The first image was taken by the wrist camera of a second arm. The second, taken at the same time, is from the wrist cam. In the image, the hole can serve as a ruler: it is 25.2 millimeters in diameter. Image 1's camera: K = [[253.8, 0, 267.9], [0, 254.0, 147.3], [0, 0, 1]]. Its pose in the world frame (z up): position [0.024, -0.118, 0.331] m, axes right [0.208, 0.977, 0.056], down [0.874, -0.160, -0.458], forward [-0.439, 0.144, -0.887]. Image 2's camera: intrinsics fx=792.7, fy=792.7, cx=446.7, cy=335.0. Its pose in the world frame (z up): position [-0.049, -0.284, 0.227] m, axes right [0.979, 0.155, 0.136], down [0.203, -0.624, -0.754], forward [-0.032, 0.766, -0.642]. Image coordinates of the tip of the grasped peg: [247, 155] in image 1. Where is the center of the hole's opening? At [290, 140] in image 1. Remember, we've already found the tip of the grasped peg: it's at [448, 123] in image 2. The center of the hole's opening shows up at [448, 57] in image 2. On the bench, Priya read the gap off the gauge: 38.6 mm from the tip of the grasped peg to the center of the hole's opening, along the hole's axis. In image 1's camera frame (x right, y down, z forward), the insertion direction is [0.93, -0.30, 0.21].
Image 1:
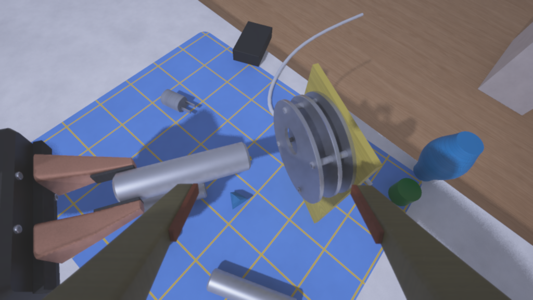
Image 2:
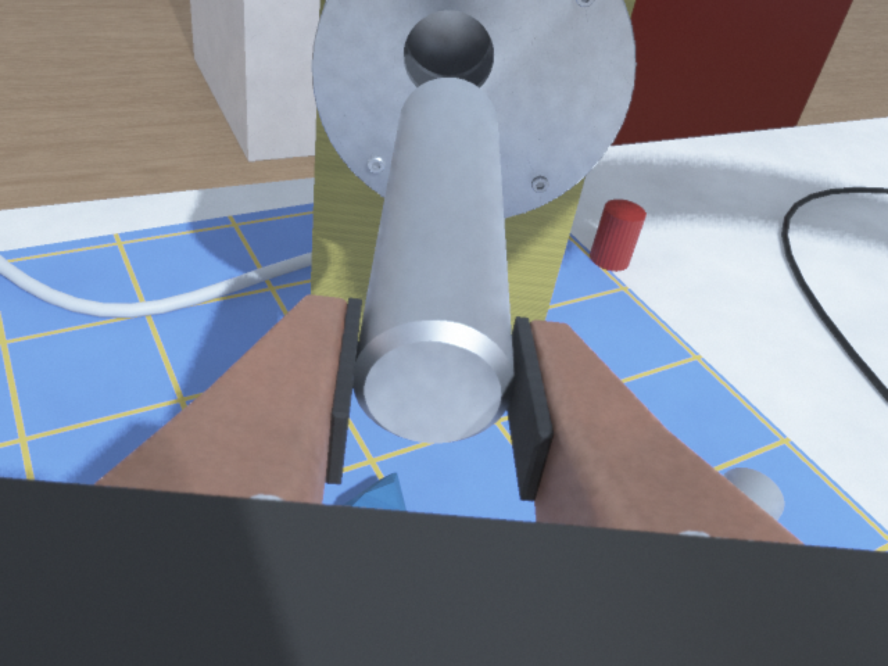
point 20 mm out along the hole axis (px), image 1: [268, 147]
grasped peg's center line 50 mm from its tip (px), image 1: [185, 171]
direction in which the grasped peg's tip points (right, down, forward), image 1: [0.94, -0.25, 0.24]
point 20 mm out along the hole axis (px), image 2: [449, 86]
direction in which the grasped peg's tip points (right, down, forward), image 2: [0.02, -0.61, 0.79]
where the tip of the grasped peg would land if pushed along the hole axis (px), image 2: [447, 61]
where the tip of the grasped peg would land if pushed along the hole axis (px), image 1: [290, 141]
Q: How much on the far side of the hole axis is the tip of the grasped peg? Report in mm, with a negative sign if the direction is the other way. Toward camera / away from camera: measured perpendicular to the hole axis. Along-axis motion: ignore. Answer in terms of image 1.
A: 1
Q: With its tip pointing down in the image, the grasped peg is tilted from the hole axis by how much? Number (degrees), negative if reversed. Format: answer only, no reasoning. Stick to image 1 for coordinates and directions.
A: 3
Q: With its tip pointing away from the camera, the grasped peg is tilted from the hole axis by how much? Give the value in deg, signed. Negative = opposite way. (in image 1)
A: 1
